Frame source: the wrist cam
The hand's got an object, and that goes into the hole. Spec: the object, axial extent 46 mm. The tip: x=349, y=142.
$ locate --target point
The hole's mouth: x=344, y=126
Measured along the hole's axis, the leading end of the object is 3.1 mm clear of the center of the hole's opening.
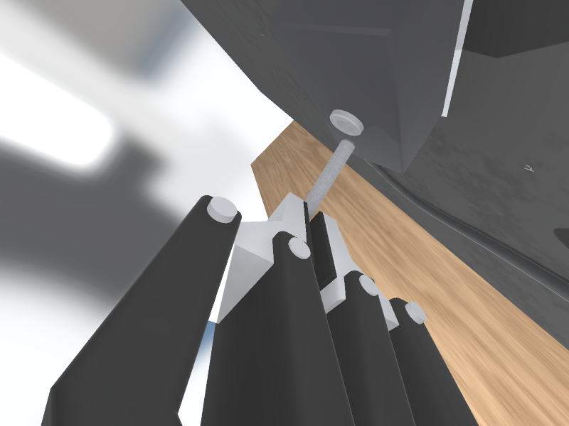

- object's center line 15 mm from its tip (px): x=322, y=185

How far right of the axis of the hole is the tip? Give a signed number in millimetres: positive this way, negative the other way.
4

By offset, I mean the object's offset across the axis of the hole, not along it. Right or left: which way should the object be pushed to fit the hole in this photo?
It should be pushed to the left.
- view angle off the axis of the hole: 69°

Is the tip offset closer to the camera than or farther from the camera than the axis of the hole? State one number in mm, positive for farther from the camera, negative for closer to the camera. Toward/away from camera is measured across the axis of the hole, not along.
0

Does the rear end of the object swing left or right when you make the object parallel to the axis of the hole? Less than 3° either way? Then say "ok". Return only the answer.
ok

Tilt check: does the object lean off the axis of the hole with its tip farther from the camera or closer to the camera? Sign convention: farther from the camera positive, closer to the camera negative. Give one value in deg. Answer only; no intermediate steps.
0

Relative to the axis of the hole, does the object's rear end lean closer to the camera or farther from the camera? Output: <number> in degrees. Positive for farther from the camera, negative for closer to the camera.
0
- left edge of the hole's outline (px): x=336, y=121
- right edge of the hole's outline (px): x=352, y=130
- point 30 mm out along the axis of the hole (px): x=291, y=211
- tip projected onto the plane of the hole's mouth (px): x=355, y=133
